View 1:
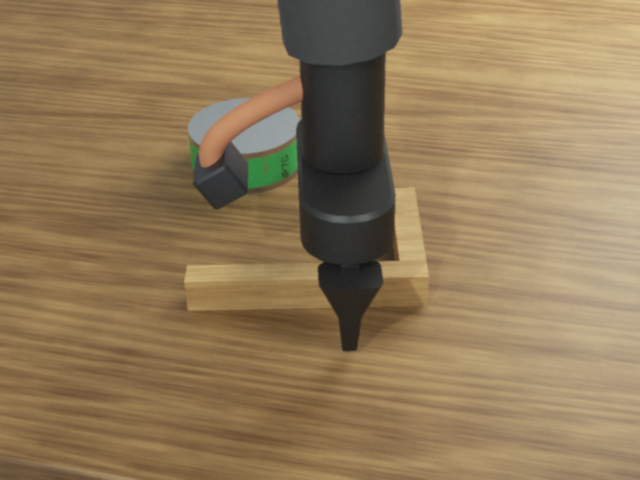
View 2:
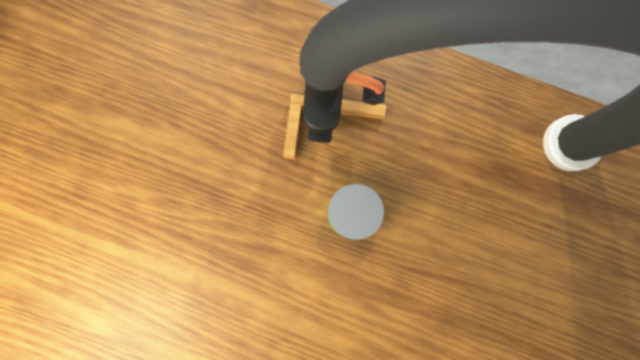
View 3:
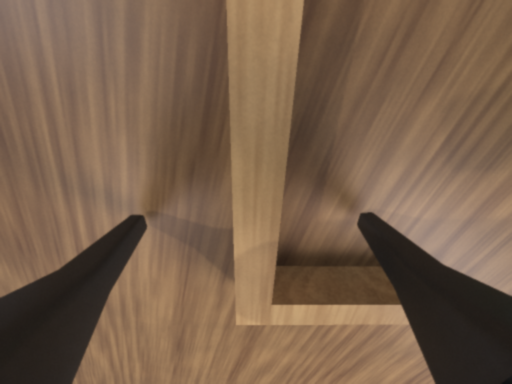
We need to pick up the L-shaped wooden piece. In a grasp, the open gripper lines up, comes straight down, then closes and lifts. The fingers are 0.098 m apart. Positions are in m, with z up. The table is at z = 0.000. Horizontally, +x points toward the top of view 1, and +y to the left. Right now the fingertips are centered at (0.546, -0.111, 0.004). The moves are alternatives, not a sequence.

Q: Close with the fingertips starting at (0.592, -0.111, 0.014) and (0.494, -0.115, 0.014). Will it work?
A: Yes

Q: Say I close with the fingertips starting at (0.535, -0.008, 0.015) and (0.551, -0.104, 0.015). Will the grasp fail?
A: Yes

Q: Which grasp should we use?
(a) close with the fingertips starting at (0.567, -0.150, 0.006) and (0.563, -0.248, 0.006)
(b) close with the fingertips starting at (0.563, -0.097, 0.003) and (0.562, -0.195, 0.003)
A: (b)

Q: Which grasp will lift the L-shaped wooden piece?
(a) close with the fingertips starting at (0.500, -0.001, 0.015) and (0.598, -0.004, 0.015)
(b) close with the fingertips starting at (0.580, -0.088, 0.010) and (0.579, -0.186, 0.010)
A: (b)

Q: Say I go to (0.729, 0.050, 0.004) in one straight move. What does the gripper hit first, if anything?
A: The L-shaped wooden piece

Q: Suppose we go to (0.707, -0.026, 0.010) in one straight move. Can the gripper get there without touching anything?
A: No
